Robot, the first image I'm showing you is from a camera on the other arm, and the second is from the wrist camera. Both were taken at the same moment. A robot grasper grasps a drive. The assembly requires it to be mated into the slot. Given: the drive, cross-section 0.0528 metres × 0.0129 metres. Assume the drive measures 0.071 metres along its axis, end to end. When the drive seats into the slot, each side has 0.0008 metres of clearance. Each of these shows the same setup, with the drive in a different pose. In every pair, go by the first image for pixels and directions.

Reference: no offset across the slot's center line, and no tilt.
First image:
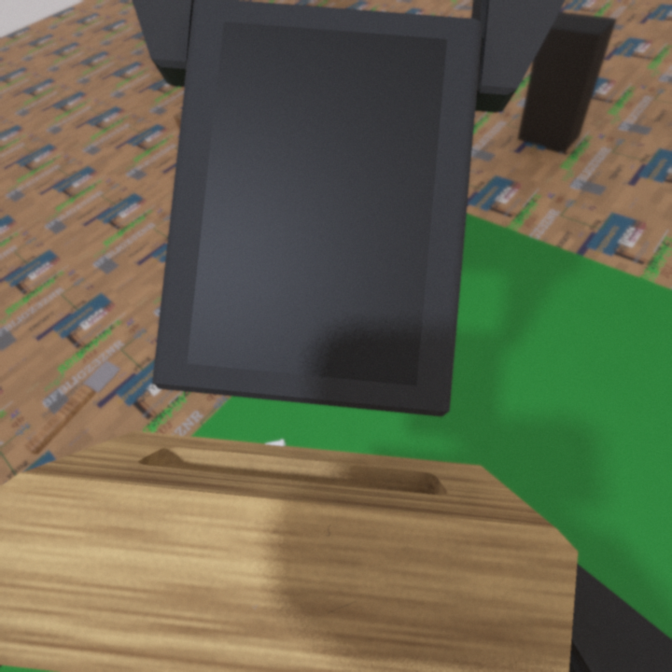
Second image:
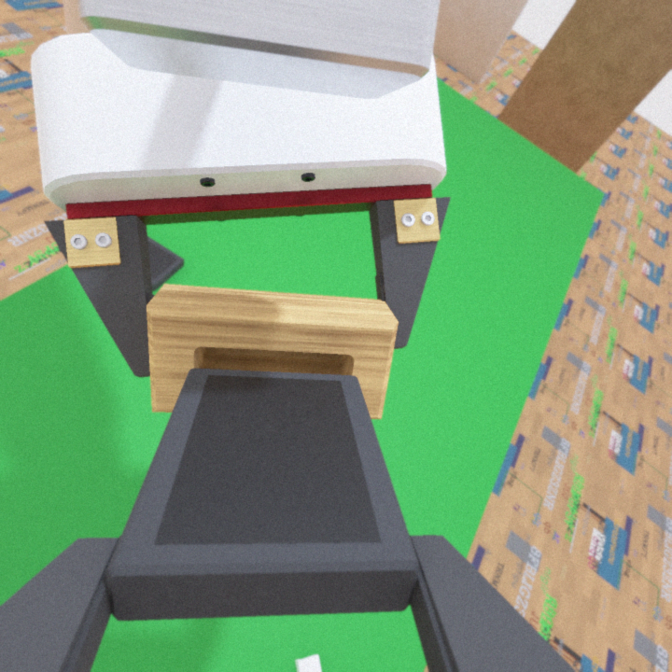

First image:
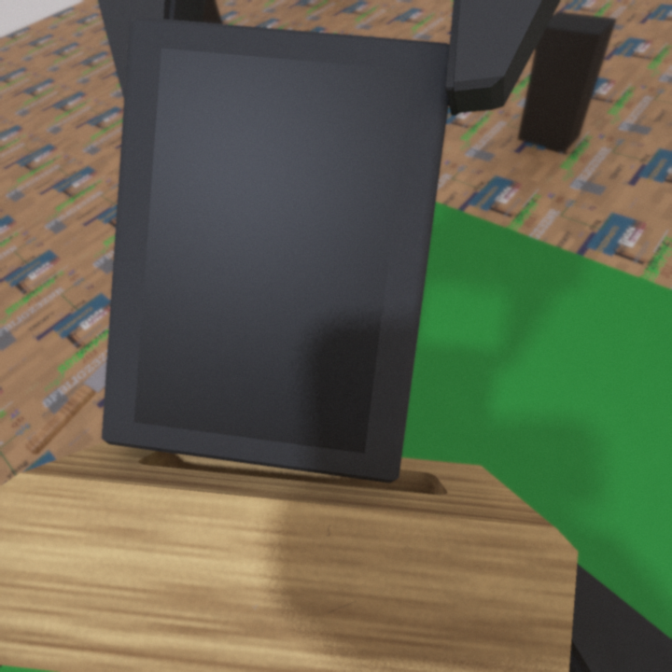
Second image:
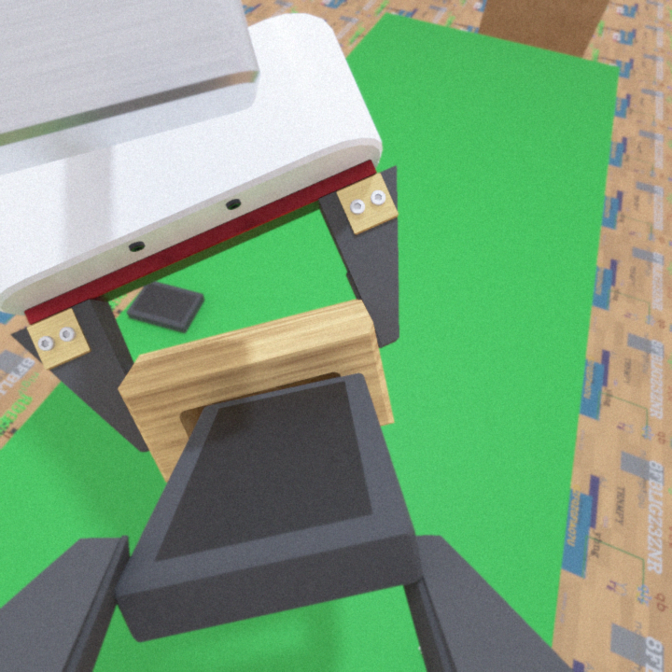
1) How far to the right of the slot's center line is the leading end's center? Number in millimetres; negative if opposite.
-7.8
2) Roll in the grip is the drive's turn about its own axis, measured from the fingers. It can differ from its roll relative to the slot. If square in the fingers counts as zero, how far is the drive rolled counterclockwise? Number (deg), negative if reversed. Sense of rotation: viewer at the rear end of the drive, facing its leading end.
18
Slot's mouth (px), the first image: (295, 468)
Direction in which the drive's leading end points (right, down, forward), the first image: [-0.11, 0.99, 0.09]

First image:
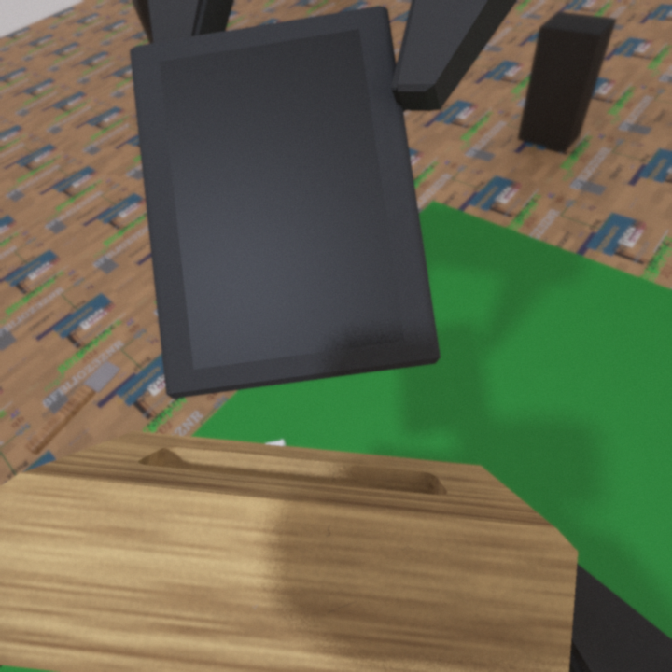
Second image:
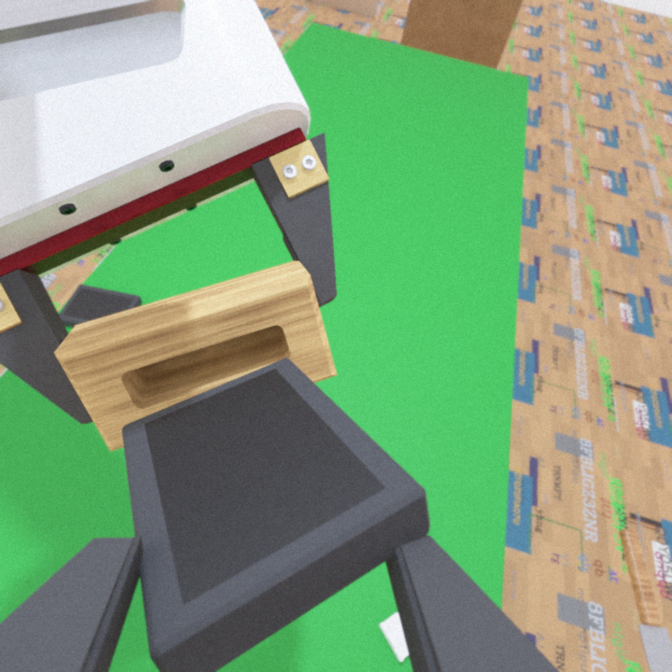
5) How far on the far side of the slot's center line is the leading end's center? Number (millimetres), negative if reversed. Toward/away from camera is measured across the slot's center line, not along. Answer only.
5.8
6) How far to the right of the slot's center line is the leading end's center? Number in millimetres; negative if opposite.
0.3
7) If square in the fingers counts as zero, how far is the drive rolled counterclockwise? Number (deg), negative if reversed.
19
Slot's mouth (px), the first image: (295, 468)
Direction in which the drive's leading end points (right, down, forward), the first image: [0.13, 0.99, -0.07]

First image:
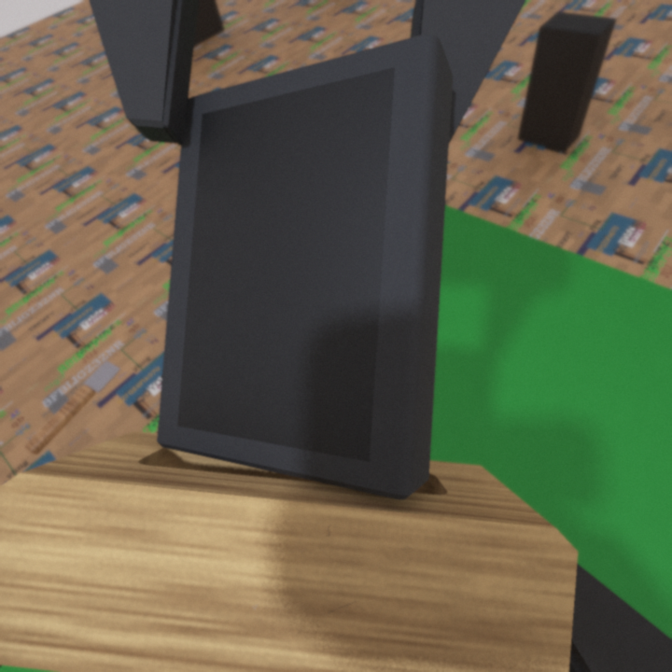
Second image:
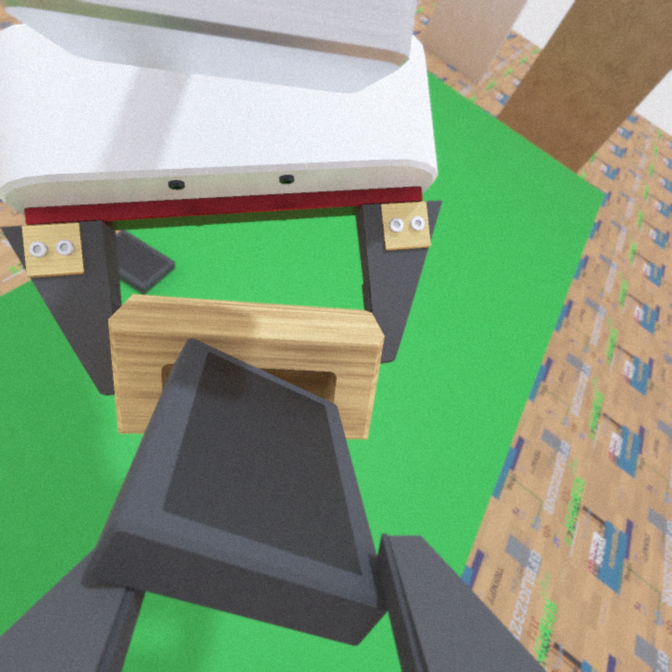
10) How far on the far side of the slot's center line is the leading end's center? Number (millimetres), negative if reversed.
-0.4
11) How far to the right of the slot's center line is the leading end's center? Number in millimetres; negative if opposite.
-2.7
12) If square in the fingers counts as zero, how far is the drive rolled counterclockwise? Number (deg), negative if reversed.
-26
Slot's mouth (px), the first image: (295, 468)
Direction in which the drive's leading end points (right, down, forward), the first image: [-0.07, 1.00, -0.03]
